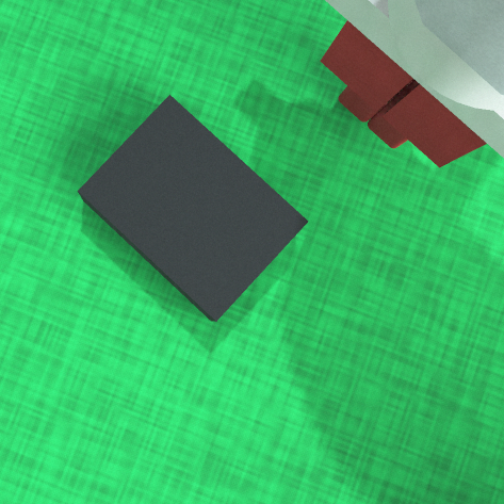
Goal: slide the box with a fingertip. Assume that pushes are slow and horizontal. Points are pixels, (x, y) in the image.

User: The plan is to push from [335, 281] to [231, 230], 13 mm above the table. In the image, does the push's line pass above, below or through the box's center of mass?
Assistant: Through it

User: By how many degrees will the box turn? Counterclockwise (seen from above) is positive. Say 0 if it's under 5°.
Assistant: 0
